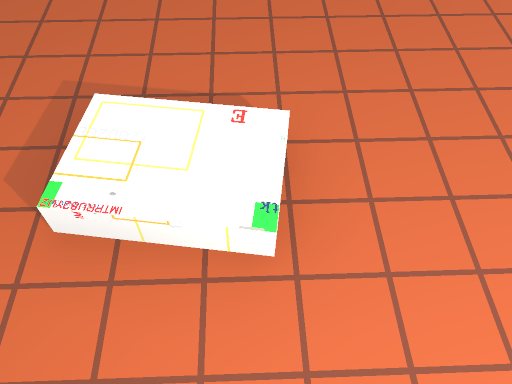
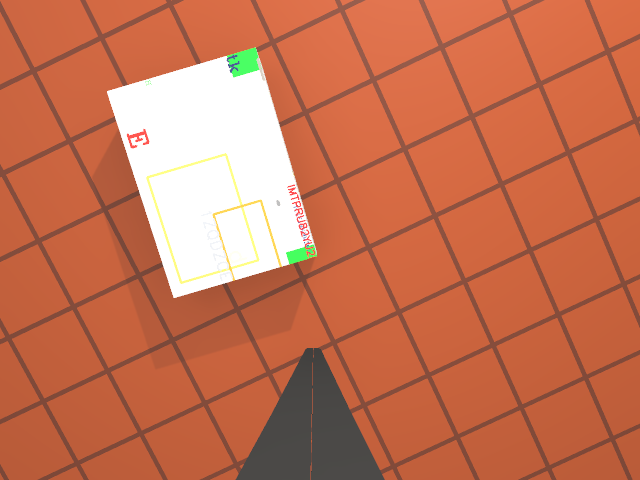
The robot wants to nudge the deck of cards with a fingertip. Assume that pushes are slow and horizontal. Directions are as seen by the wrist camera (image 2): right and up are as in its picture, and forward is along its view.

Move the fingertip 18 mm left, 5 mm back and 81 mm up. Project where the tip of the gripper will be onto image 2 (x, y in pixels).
(276, 191)

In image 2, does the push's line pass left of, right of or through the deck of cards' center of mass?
Right of it

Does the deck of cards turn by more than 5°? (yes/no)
yes
